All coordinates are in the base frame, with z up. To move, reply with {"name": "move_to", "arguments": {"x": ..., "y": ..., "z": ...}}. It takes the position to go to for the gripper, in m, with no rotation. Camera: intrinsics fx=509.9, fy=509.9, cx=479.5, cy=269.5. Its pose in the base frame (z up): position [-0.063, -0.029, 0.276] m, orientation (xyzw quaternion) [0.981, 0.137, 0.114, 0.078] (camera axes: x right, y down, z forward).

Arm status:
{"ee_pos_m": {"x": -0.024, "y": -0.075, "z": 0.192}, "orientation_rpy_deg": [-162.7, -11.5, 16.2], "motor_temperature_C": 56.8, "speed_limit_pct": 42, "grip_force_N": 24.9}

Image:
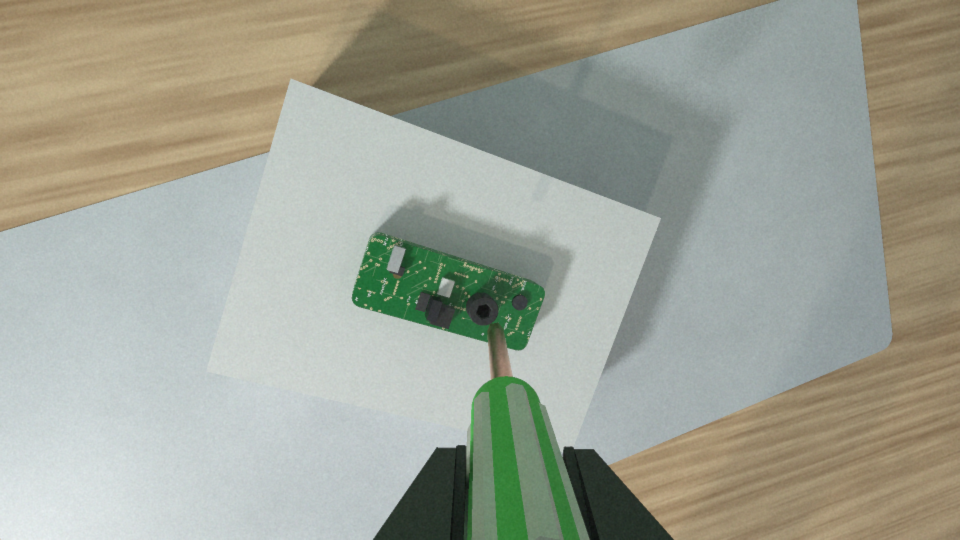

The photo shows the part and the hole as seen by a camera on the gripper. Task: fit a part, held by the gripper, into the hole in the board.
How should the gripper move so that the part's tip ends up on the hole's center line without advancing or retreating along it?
{"name": "move_to", "arguments": {"x": -0.022, "y": -0.075, "z": 0.192}}
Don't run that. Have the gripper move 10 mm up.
{"name": "move_to", "arguments": {"x": -0.024, "y": -0.075, "z": 0.202}}
